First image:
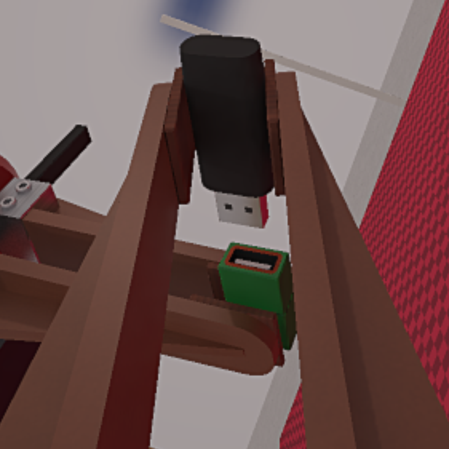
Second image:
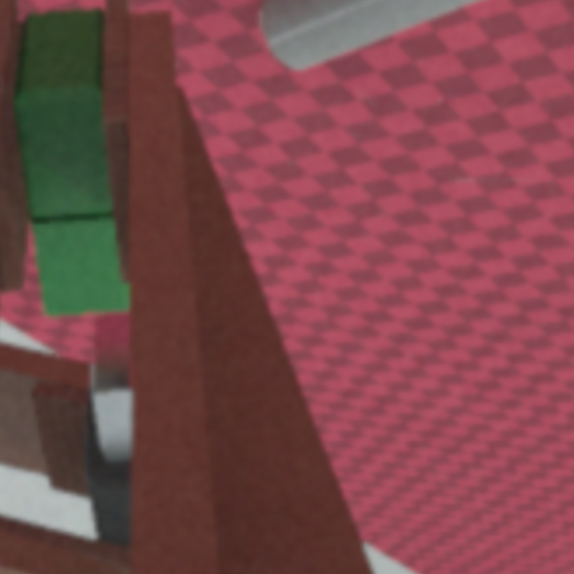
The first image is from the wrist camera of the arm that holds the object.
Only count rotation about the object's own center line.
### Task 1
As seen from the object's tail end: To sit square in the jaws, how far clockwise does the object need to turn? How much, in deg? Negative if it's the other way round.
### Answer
-20
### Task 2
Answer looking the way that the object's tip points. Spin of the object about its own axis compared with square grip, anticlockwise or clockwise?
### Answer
clockwise
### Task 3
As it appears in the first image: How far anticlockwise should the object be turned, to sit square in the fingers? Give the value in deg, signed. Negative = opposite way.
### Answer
20
